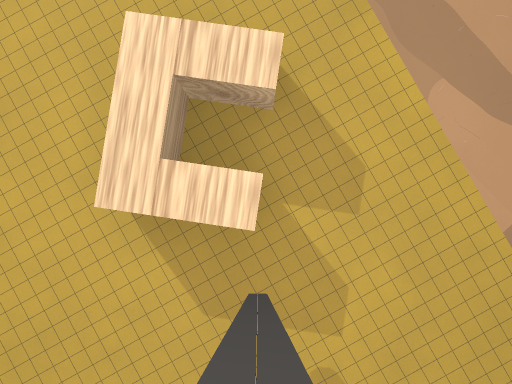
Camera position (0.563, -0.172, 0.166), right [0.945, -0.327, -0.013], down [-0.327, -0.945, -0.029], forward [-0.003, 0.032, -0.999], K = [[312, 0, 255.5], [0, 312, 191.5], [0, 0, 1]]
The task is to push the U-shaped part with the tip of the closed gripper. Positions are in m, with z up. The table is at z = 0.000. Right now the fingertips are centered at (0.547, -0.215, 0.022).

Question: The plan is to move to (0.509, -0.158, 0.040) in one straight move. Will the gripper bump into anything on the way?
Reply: No
